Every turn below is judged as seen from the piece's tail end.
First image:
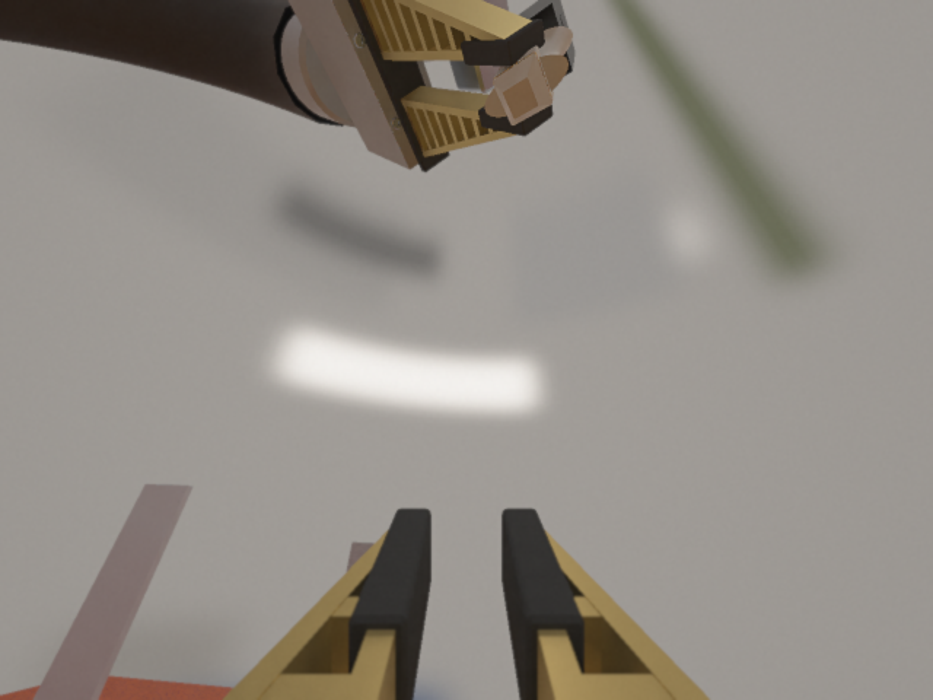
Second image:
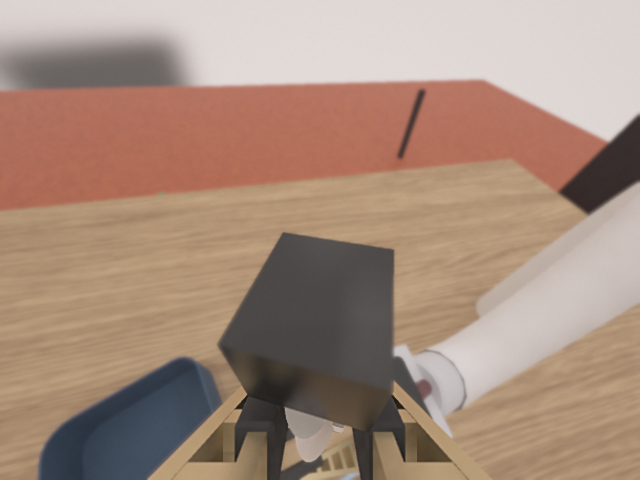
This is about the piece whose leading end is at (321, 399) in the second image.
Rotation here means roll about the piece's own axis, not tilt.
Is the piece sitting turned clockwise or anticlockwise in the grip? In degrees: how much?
clockwise, 14 deg
